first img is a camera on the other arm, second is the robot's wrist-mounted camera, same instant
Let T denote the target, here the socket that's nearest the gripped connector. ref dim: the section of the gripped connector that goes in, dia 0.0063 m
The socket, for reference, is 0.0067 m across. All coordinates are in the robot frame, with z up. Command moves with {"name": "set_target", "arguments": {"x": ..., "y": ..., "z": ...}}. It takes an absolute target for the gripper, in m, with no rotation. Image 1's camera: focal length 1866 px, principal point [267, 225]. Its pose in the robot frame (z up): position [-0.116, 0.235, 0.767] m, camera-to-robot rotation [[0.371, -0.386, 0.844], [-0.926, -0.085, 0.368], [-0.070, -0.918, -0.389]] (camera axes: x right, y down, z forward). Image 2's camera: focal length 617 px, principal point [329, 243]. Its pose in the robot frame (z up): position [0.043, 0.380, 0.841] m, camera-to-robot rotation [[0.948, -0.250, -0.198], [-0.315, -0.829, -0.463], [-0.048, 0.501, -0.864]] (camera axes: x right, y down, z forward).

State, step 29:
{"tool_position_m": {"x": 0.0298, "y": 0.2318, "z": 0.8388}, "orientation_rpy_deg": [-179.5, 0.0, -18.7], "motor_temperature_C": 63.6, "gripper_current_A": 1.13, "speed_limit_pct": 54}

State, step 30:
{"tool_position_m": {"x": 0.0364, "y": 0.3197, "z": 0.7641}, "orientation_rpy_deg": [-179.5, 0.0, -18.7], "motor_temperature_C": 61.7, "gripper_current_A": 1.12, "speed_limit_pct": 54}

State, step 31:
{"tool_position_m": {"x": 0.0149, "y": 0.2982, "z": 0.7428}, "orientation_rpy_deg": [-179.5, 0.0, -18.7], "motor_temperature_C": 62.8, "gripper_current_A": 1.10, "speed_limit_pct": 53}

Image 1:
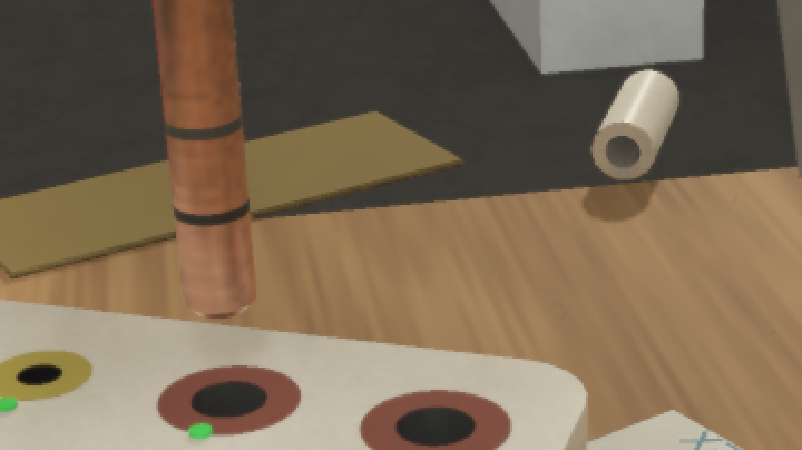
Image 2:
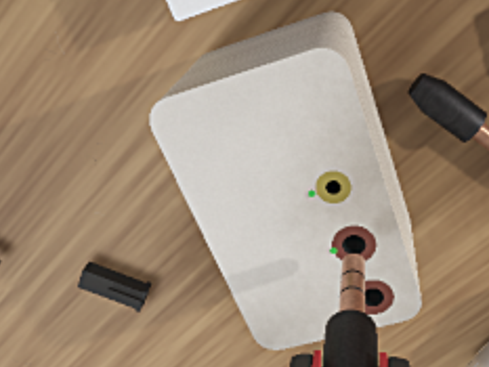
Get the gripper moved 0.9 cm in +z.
{"name": "set_target", "arguments": {"x": 0.0149, "y": 0.2982, "z": 0.7518}}
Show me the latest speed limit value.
53%
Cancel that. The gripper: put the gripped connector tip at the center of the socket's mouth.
{"name": "set_target", "arguments": {"x": 0.0149, "y": 0.2982, "z": 0.7338}}
